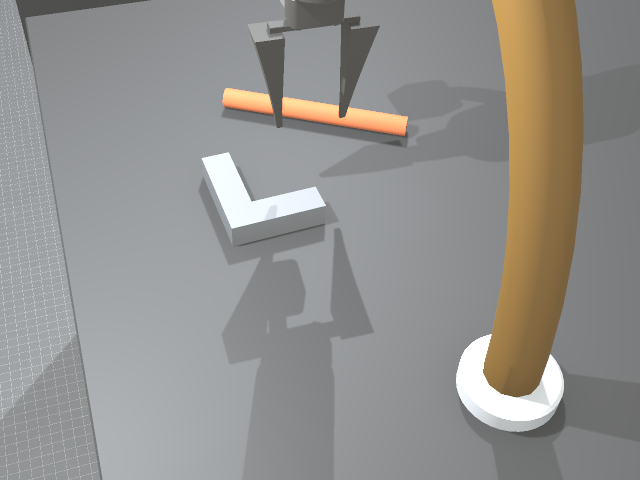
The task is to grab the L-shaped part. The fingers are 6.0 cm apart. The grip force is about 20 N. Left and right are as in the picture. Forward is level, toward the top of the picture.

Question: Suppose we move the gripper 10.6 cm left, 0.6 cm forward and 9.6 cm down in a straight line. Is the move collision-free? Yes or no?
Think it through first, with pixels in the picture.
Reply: Path of the gripper's tip: (310, 121) to (211, 184)
Height above the table: 8.3 cm to -1.3 cm
After 8.6 cm, a finger hits the L-shaped part at (220, 164).
Answer: No
